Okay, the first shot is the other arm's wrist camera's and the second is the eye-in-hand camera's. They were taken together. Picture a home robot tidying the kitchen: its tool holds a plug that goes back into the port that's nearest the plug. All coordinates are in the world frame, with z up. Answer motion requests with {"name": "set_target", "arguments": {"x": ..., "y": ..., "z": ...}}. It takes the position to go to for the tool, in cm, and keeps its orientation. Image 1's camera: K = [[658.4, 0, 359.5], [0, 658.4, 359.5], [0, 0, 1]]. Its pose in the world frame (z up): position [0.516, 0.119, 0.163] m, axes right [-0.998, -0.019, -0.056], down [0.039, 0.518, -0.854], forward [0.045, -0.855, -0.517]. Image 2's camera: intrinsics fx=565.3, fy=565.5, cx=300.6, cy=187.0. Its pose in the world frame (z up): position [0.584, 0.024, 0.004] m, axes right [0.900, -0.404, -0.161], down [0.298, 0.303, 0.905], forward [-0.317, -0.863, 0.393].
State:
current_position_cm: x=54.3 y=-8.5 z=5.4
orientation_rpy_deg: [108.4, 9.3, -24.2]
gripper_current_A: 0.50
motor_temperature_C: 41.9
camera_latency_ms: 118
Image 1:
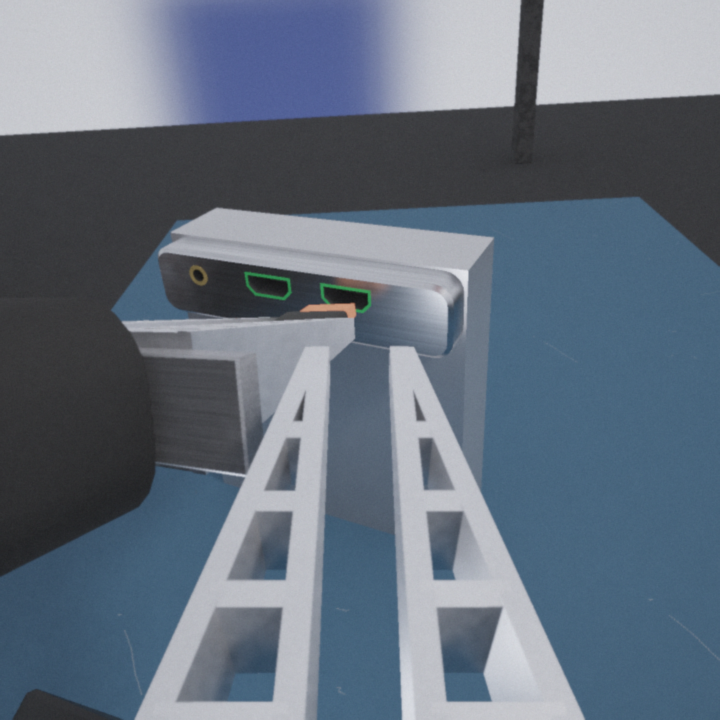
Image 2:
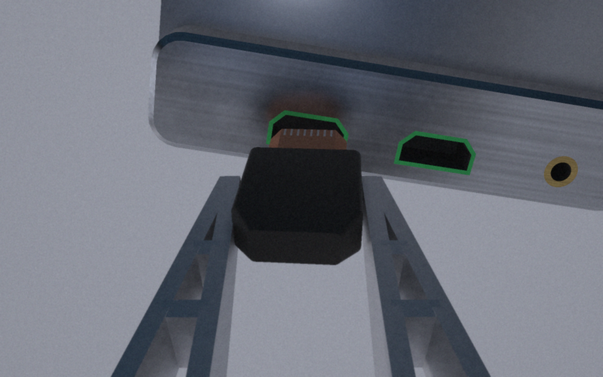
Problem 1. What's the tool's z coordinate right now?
5.4 cm
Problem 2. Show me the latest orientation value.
[108.4, 9.3, -24.2]
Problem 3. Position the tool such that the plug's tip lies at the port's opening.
{"name": "set_target", "arguments": {"x": 53.9, "y": -9.5, "z": 5.5}}
